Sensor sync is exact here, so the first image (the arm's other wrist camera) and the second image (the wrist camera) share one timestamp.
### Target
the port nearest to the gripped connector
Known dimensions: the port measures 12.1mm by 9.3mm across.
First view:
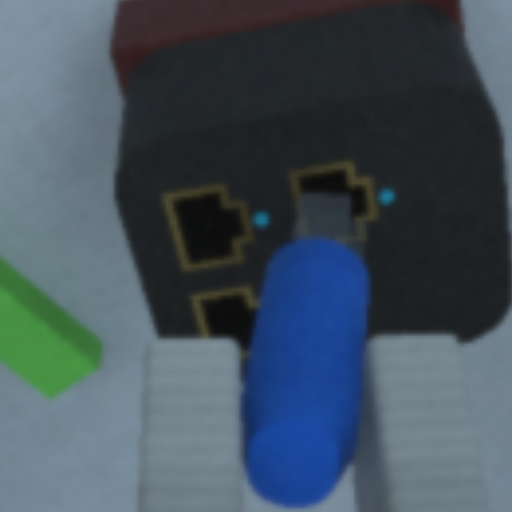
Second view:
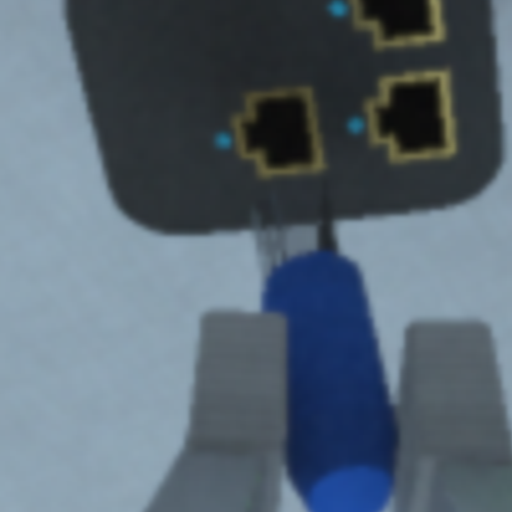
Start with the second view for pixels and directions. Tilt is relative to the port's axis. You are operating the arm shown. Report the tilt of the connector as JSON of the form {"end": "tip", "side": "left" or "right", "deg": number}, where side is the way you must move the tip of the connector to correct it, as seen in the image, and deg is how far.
{"end": "tip", "side": "right", "deg": 9}
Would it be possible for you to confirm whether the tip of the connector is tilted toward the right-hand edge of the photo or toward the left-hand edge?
It is tilted toward the left-hand edge.
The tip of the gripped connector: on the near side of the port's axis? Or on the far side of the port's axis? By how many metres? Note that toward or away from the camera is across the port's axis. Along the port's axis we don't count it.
0.0044 m to the far side
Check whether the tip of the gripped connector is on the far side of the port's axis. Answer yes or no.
Yes
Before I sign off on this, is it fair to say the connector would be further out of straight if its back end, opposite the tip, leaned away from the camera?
Yes
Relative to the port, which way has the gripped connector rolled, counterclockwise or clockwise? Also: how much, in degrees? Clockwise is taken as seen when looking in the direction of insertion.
12 deg clockwise
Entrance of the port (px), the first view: (328, 206)
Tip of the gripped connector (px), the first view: (324, 231)
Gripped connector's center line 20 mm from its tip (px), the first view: (313, 315)
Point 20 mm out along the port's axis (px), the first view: (341, 293)
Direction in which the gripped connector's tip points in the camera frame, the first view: [0.16, -0.38, 0.91]
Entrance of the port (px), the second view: (285, 132)
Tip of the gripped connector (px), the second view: (295, 211)
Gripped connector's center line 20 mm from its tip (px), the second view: (316, 322)
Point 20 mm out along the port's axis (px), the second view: (281, 222)
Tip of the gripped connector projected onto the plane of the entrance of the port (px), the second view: (296, 158)
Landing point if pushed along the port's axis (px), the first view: (316, 181)
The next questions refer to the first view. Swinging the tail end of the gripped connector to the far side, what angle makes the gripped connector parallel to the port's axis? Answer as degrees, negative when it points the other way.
7
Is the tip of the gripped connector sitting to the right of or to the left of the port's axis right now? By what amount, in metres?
0.0011 m left
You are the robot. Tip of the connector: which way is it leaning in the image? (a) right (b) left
a
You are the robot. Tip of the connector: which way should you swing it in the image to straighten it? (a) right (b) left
b
